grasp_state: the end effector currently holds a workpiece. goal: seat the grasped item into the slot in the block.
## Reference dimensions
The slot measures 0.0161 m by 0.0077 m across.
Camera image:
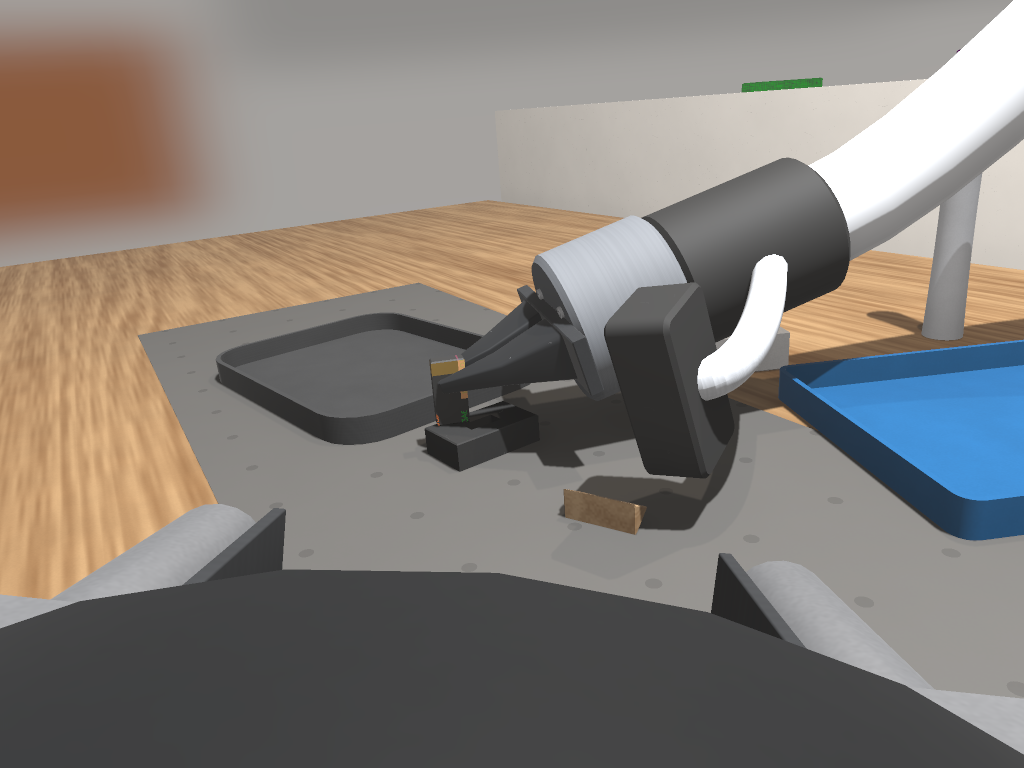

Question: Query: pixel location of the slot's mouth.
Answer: (481, 422)

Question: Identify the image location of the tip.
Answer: (452, 421)

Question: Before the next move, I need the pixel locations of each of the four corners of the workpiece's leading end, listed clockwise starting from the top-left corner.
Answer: (437, 421), (466, 417), (468, 421), (438, 426)

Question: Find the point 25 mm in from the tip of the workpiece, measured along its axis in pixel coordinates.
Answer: (447, 369)

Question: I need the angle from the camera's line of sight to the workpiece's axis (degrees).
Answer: 67°

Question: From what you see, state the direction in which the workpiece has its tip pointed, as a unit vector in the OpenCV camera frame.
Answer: [0.06, 0.93, 0.35]

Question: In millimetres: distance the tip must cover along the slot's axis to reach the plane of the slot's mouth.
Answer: 0.2 mm

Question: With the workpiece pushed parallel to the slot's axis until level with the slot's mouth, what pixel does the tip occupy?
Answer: (452, 422)

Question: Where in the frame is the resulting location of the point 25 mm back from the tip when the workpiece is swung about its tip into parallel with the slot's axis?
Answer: (447, 368)

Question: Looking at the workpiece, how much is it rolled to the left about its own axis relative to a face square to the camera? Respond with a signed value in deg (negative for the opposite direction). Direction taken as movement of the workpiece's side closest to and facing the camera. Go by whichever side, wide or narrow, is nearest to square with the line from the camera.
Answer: -6

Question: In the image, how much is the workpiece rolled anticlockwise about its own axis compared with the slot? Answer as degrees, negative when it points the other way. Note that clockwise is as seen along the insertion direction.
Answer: -25

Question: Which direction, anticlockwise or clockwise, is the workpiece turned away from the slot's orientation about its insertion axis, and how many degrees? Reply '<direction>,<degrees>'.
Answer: clockwise,25

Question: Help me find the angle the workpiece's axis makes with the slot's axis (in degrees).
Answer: 1°
